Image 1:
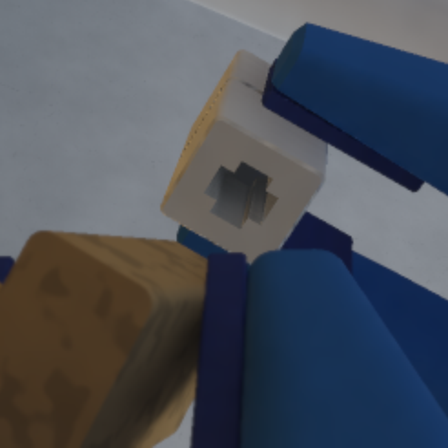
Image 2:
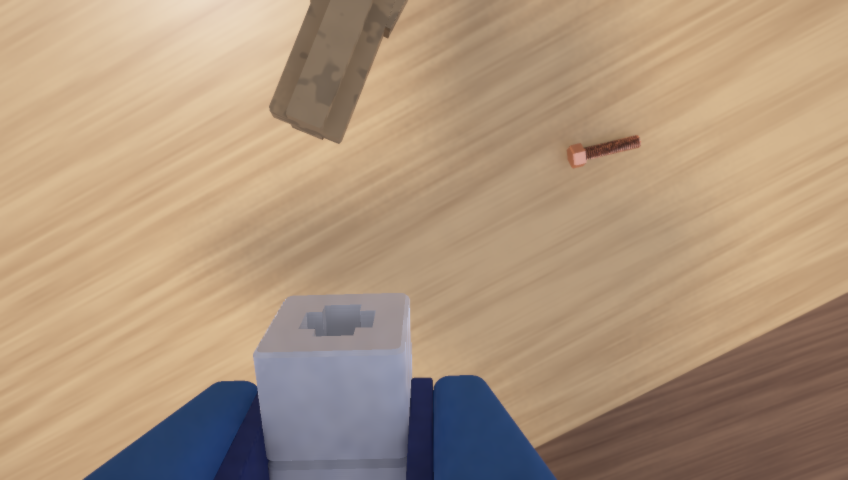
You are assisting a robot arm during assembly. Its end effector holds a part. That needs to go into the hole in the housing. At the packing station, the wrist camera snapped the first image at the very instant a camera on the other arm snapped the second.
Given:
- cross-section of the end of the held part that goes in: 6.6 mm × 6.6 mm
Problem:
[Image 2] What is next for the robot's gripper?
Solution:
Swing the part's back end 26° left and 16° towards the camera, pivoting on its tip. Turn it 6° clockwise, as seen from its back end. Shift the part 1.5 mm right and 3.2 mm away from the camera. Then slide it straight in.
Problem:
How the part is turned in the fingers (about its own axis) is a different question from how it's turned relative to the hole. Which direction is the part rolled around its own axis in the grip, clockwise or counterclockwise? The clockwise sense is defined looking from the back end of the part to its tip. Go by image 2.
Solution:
clockwise
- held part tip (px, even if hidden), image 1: [243, 316]
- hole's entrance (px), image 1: [241, 195]
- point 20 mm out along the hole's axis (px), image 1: [217, 290]
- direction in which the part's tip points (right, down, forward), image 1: [0.19, 0.22, 0.96]
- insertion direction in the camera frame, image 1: [0.11, -0.29, 0.95]
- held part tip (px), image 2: [305, 128]
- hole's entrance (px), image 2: [338, 319]
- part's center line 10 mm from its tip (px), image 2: [346, 24]
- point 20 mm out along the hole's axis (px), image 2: [322, 126]
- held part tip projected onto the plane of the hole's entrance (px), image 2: [324, 334]
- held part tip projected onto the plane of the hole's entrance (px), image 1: [263, 216]
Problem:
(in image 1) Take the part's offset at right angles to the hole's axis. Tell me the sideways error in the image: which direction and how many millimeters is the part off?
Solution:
Right, 3.0 mm
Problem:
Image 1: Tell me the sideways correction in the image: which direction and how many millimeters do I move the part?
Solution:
Left, 3.0 mm
